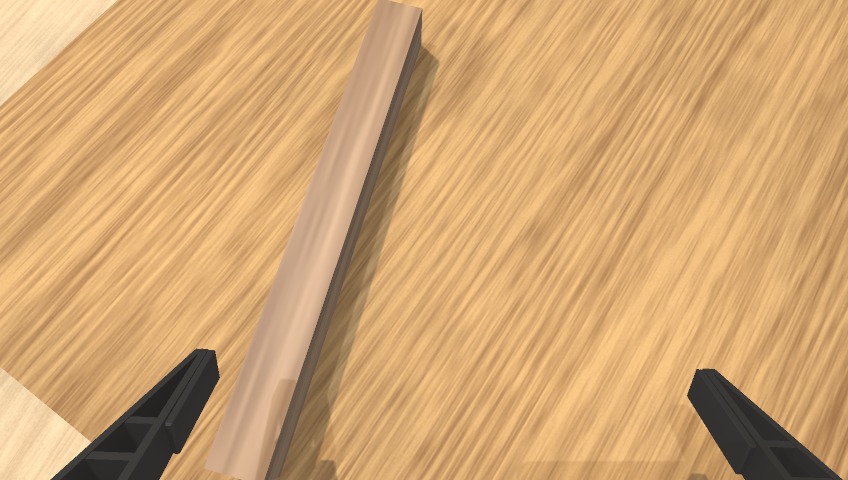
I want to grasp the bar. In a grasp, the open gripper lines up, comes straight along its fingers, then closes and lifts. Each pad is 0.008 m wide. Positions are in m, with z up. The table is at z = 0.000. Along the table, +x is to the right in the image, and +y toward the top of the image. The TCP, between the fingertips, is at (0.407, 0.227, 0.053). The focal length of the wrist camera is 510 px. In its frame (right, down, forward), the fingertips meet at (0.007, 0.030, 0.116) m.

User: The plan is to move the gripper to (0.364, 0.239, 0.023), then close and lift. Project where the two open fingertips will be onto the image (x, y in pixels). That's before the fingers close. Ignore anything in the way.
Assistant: (110, 327) and (484, 342)

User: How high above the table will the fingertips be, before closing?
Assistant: 0.023 m

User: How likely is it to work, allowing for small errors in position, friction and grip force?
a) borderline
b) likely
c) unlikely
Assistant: a

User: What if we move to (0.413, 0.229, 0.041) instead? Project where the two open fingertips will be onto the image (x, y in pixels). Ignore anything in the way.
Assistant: (263, 359) and (692, 376)
